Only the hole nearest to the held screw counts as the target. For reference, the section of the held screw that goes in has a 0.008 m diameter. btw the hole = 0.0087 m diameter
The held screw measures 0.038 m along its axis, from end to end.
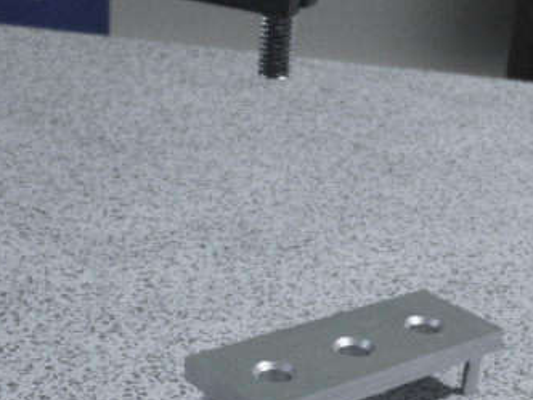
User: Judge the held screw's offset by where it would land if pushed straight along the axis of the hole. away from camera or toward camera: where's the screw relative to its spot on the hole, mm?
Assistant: away from camera, 3.4 mm
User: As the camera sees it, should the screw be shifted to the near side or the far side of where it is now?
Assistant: the near side
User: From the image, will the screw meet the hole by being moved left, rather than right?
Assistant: No
